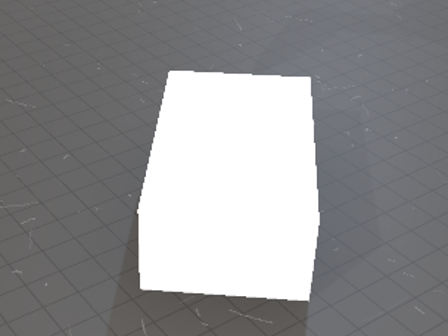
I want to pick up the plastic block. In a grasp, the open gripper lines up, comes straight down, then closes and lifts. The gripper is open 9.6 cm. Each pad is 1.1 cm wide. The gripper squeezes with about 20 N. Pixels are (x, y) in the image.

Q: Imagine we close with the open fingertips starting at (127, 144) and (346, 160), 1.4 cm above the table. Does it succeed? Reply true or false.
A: true
